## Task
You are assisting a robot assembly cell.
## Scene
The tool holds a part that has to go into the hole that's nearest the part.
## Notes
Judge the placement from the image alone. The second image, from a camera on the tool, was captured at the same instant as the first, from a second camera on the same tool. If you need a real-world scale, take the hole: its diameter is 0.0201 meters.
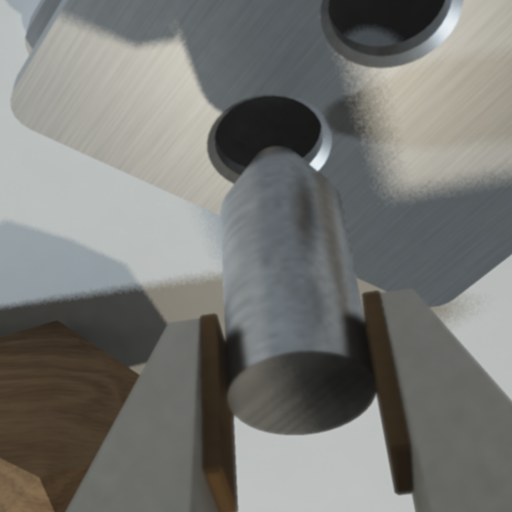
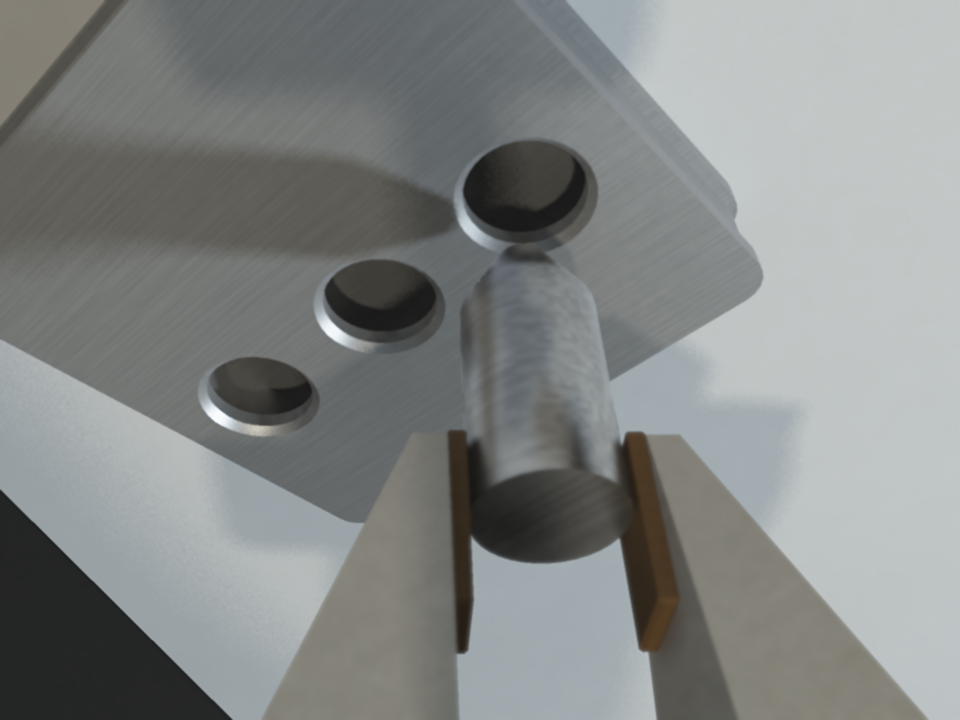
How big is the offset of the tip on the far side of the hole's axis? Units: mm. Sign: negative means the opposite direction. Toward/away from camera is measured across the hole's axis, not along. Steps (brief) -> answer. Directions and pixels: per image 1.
Image 1: tip at [276, 164], hole at [269, 144]
Image 2: tip at [521, 264], hole at [525, 199]
Let g be the gap along the axis, d the offset away from image 1's camera, and s the offset to the right in image 1
s ≈ 0.8 mm
In image 1 it looks 3.4 mm out along the axis: 0.64 g + 0.77 d = 3.4
In image 2 it looks 9.6 mm out along the axis: 0.6 g - 0.77 d - 0.2 s = 9.6
Solving: g = 10.6 mm, d = -4.4 mm
Final answer: -4.4

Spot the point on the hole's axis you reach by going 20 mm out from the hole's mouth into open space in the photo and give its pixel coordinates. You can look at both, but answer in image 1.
[277, 221]

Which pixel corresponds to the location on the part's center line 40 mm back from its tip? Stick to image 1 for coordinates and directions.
[297, 354]

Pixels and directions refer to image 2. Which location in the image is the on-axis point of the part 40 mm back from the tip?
[545, 473]

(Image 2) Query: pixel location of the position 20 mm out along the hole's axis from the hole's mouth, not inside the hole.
[536, 283]

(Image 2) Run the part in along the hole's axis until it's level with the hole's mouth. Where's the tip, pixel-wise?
[516, 221]

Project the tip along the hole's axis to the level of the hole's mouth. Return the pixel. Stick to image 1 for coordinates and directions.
[271, 125]

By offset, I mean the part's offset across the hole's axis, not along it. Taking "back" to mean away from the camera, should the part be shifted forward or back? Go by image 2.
forward

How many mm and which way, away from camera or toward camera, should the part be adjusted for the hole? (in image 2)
4.1 mm toward the camera.
